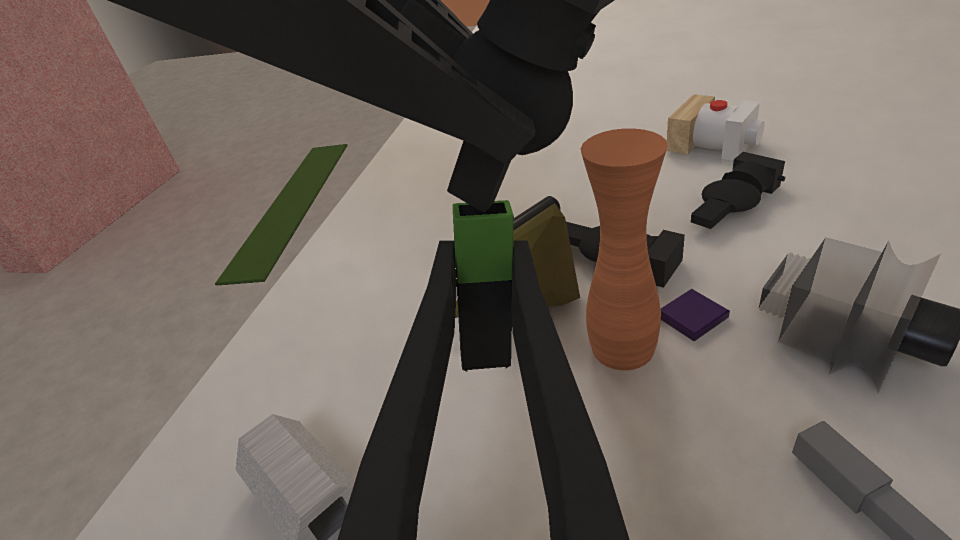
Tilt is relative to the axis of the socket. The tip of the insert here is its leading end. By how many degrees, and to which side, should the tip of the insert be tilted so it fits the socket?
18° to the right

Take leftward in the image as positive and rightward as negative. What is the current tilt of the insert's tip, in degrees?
18°

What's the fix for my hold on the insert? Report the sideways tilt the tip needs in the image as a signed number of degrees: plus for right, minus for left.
18°

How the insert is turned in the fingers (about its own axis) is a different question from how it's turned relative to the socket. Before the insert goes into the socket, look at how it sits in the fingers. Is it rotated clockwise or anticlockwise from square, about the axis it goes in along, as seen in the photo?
It's rotated clockwise from square.

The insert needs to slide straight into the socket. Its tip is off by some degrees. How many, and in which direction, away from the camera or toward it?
10 degrees, away from the camera.

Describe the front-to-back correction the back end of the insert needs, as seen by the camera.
Leaning away from the camera

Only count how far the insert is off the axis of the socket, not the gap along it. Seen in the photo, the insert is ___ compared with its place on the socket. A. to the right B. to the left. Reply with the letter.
B

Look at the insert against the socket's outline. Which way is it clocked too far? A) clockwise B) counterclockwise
A

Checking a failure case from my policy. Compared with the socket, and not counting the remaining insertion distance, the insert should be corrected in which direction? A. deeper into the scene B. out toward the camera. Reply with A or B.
B

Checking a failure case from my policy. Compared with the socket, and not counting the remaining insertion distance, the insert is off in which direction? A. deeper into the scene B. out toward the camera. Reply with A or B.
A

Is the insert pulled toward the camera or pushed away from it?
pushed
